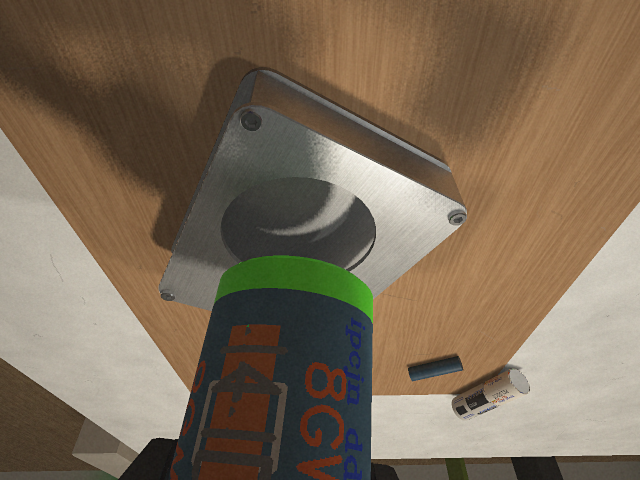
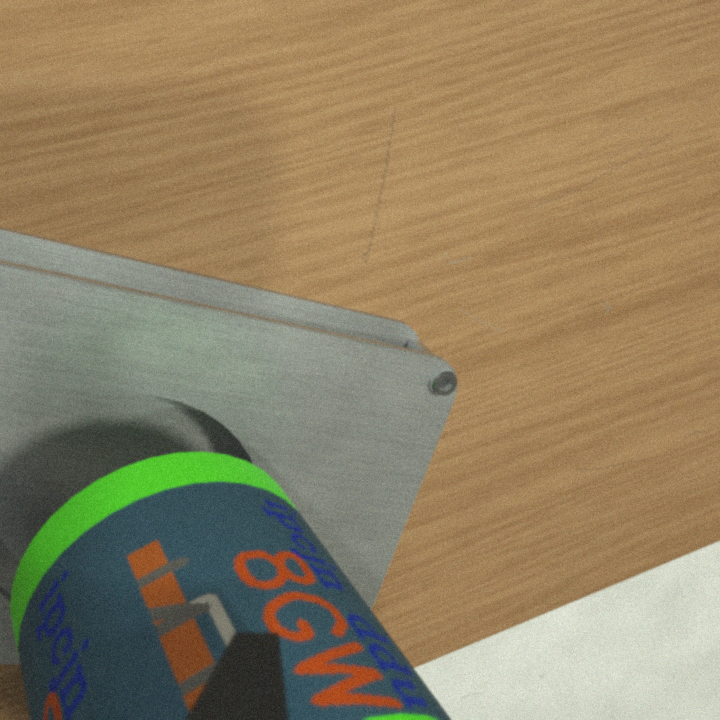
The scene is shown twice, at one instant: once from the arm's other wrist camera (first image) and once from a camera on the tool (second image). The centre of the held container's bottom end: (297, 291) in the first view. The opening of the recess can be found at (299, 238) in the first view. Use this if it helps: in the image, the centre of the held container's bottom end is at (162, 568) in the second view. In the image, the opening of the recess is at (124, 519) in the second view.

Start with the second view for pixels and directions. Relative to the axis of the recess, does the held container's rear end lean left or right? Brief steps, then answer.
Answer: Leading end at (162, 568)
20 mm back along its center line: (194, 638)
If it were straight, that would be at (172, 639)
The difference has a component of 21.7 px right
At about 5.82 px/mm, that's 21.7 / 5.82 = 3.7 mm
Its rear end leans asin(3.7 / 20) = 11° that way, so its leading end points left
Final answer: right
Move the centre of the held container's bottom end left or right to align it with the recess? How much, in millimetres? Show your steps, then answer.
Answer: Leading end at (162, 568), recess at (124, 519)
Gap along the axis ≈ 20.7 mm
Pushed straight in, it lands at (154, 511)
Its miss has a component of 31.2 px right
Scale that way ≈ 4.71 px/mm
Offset = 31.2 / 4.71 = 6.6 mm
Final answer: left, 6.6 mm
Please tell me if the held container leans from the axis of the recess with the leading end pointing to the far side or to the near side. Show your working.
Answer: Leading end at (162, 568)
20 mm back along its center line: (194, 638)
If it were straight, that would be at (172, 639)
The difference has a component of 5.7 px to the far side
At about 4.32 px/mm, that's 5.7 / 4.32 = 1.3 mm
Its rear end leans asin(1.3 / 20) = 4° that way, so its leading end points to the near side
Final answer: near side
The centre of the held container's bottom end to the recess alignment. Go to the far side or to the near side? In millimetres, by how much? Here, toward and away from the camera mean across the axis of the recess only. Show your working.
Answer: The second view: leading end at (162, 568), recess at (124, 519)
The first view: leading end at (297, 291), recess at (299, 238)
Let g be the gap along the axis, d the offset away from the second view's camera, and s the offset to the right in the second view
s ≈ 6.6 mm
In the second view it looks 10.7 mm out along the axis: 0.56 g + 0.83 d - 0.03 s = 10.7
In the first view it looks 19.7 mm out along the axis: 0.74 g - 0.09 d + 0.67 s = 19.7
Solving: g = 20.6 mm, d = -0.7 mm
Final answer: far side, 0.7 mm
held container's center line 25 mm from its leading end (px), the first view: (288, 358)
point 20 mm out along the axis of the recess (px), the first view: (297, 279)
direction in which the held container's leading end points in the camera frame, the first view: [0.09, -0.84, 0.54]
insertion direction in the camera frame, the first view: [-0.01, -0.74, 0.67]
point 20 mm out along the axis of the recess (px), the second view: (128, 576)
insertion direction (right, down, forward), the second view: [-0.31, -0.39, 0.87]
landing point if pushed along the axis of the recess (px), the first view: (298, 249)
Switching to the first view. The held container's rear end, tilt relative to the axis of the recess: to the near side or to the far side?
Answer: far side
